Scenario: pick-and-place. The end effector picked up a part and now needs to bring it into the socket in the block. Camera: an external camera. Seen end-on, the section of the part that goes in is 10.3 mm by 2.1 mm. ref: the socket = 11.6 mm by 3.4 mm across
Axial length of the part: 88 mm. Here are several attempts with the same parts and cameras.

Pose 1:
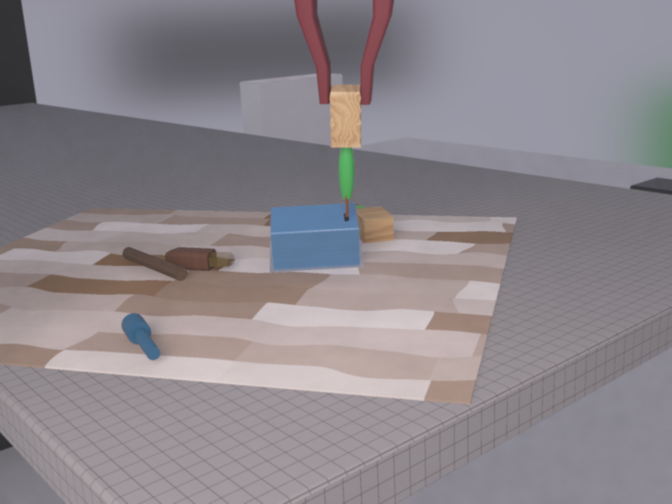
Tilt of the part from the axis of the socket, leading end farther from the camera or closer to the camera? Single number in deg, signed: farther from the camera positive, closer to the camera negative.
-11
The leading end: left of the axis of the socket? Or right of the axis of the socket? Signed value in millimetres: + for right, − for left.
+0.6
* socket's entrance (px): (346, 217)
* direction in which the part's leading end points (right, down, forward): [0.02, 0.92, 0.39]

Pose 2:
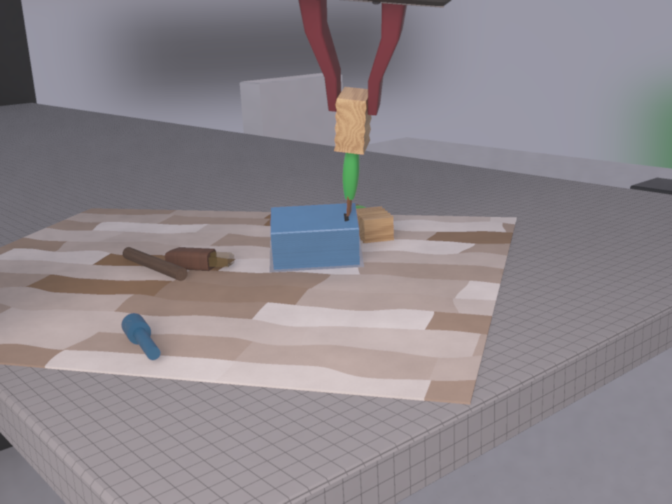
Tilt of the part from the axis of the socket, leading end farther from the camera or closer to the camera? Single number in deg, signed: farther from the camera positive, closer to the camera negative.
-3
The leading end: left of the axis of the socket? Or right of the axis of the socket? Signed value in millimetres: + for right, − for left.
+2.0
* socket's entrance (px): (346, 217)
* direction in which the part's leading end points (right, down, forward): [-0.03, 0.86, 0.51]

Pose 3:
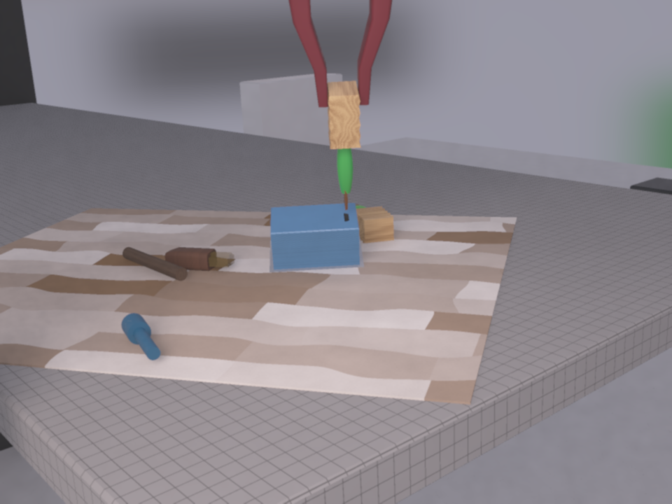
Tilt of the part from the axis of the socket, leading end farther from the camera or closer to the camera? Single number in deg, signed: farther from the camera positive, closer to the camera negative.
0
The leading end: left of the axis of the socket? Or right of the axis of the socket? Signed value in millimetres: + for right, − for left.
0.0
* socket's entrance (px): (346, 217)
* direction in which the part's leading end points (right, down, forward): [0.03, 0.83, 0.56]

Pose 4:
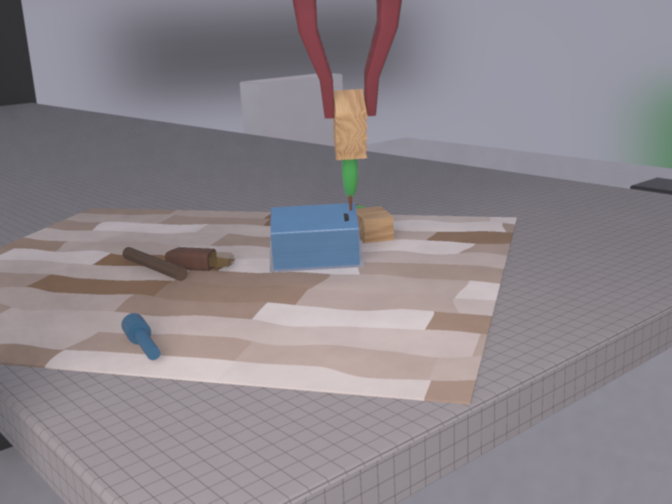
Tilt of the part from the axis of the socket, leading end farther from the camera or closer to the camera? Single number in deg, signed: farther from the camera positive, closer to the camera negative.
+11
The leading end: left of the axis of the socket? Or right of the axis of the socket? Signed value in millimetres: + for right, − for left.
+3.0
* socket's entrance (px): (346, 217)
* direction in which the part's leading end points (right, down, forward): [0.02, 0.71, 0.70]

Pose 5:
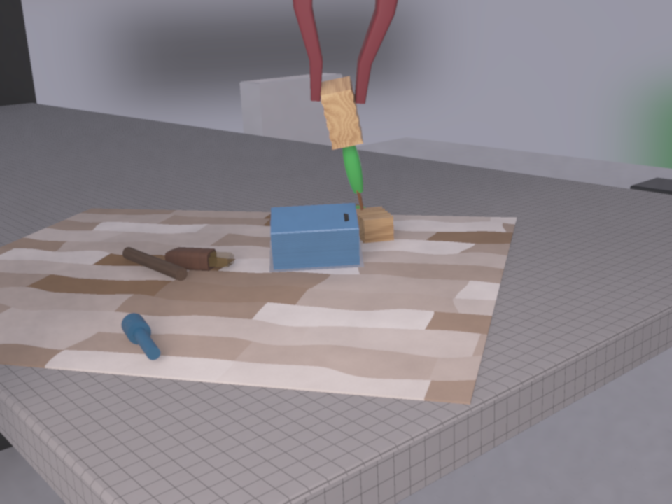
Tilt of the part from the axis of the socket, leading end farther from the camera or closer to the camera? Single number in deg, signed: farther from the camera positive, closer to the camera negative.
-1
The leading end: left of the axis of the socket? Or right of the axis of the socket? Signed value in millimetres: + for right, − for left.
+10.9
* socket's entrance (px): (346, 217)
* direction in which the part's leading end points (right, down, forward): [0.20, 0.82, 0.53]

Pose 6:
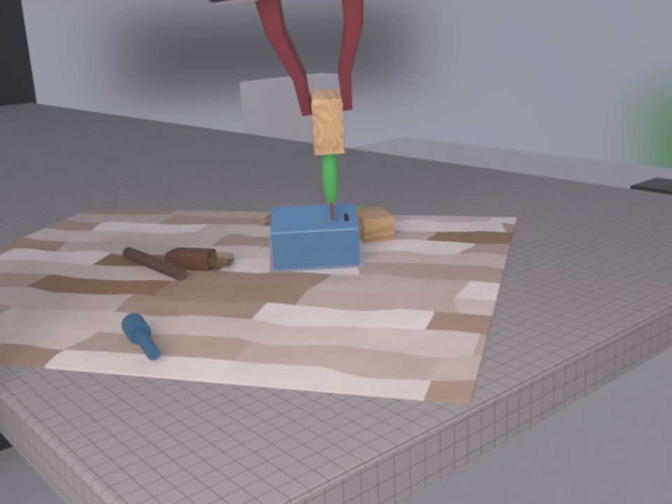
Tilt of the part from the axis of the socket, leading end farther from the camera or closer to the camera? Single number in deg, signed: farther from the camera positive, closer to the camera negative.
-7
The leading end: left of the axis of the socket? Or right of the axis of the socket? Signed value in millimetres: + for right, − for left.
-10.1
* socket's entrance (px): (346, 217)
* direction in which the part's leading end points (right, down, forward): [0.04, 0.89, 0.46]

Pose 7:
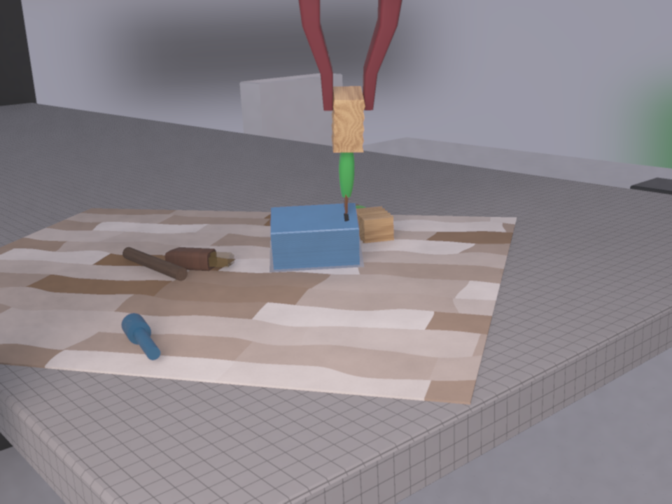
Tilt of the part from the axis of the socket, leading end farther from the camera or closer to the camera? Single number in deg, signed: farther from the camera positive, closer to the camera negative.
-1
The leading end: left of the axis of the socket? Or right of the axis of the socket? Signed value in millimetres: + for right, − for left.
-0.2
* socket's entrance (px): (346, 217)
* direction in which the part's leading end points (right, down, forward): [-0.01, 0.84, 0.55]

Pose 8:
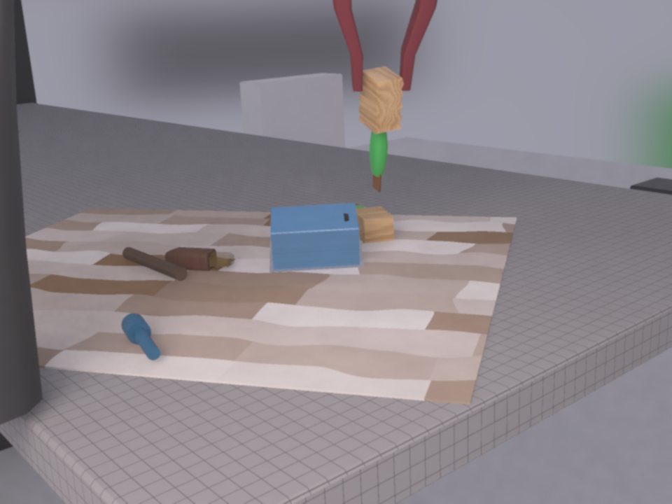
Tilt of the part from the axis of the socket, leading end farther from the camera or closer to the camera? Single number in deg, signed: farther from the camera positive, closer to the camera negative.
0
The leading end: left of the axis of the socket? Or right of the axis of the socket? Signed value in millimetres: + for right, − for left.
+22.3
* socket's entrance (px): (346, 217)
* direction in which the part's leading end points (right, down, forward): [0.00, 0.83, 0.56]
